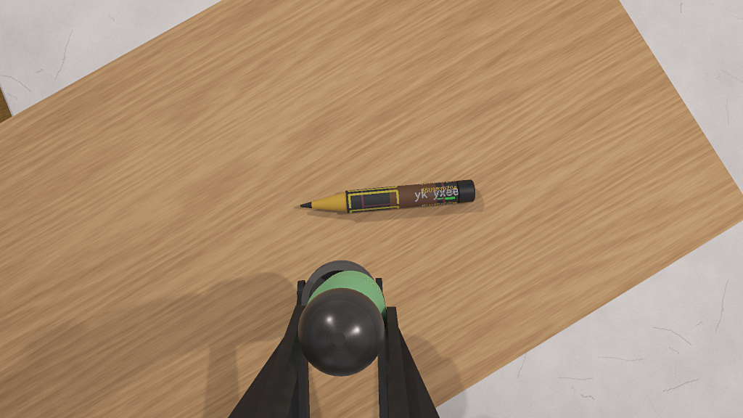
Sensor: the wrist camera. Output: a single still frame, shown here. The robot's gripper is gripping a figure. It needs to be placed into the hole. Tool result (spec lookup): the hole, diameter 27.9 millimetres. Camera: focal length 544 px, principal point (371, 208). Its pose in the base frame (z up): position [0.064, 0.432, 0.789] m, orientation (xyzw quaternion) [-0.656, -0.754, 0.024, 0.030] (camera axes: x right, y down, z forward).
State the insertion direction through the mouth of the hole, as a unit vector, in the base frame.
[0.03, 0.00, -1.00]
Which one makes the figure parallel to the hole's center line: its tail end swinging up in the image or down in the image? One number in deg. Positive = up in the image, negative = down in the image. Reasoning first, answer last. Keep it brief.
Leading end at (350, 304)
50 mm back along its center line: (344, 322)
If it were straight, that would be at (346, 316)
The difference has a component of 6.6 px down in the image
At about 3.24 px/mm, that's 6.6 / 3.24 = 2.0 mm
Its tail end leans asin(2.0 / 50) = 2° that way, so its leading end points up in the image
Answer: 2
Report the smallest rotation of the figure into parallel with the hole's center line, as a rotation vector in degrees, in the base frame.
[-1, -2, 0]
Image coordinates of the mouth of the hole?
(339, 300)
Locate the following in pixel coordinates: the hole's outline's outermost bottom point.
(338, 331)
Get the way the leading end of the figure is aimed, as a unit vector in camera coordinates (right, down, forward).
[0.00, 0.06, 1.00]
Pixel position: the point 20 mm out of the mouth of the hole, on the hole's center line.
(337, 303)
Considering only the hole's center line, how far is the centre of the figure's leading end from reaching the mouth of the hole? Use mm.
Hard to tell from nearly end-on: probably 22 to 49 mm. A look from the side would help.
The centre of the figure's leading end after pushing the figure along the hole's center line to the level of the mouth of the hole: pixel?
(351, 299)
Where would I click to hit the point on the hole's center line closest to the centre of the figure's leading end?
(335, 305)
